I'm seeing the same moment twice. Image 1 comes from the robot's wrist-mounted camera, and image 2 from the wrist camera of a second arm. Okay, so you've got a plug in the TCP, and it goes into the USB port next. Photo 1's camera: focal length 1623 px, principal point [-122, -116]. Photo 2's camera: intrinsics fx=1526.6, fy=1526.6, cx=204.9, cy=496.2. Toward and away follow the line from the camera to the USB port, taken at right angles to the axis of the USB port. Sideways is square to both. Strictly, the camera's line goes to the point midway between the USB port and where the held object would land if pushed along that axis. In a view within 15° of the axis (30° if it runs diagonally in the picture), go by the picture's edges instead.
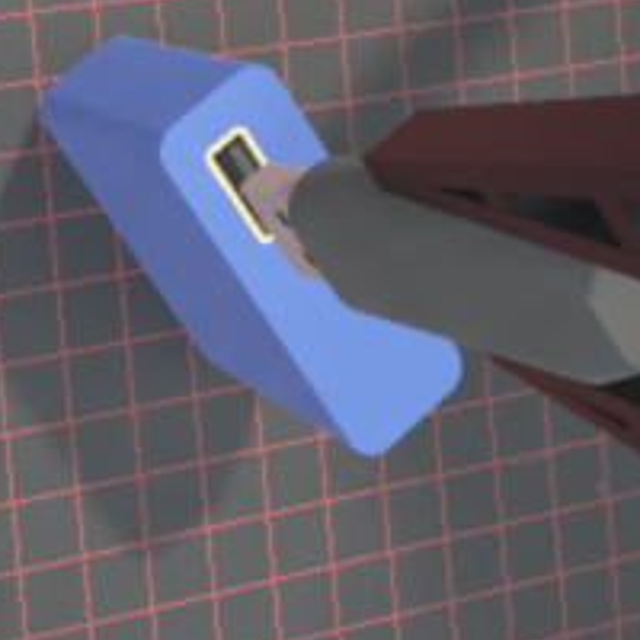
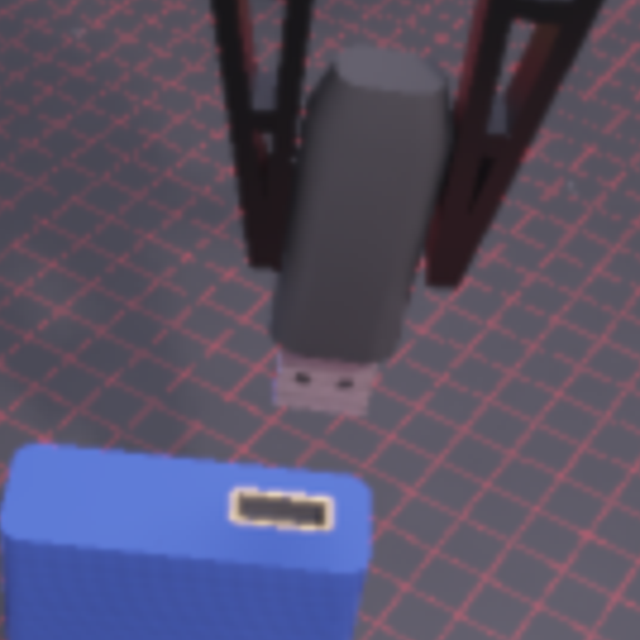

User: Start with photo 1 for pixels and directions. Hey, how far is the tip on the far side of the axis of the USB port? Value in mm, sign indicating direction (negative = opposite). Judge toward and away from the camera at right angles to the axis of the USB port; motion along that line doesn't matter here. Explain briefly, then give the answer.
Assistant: Photo 1: tip at [282, 218], USB port at [252, 185]
Photo 2: tip at [318, 398], USB port at [281, 510]
Let g be the gap along the axis, d the offset away from photo 1's camera, and s the offset downward in photo 1
s ≈ 2.3 mm
In photo 1 it looks 4.0 mm out along the axis: 0.5 g + 0.87 d - 0.01 s = 4.0
In photo 2 it looks 14.8 mm out along the axis: 0.68 g - 0.44 d + 0.59 s = 14.8
Solving: g = 16.6 mm, d = -4.9 mm
Final answer: -4.9
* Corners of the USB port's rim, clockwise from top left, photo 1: [210, 156], [239, 131], [294, 213], [264, 238]
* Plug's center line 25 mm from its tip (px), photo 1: [428, 252]
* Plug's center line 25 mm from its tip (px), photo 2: [350, 254]
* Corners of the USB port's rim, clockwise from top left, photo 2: [237, 492], [327, 501], [326, 527], [235, 518]
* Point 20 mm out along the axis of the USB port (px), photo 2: [297, 402]
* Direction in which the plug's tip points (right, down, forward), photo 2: [-0.09, 0.62, 0.78]
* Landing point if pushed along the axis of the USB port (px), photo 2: [304, 487]
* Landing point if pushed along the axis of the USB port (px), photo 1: [210, 190]
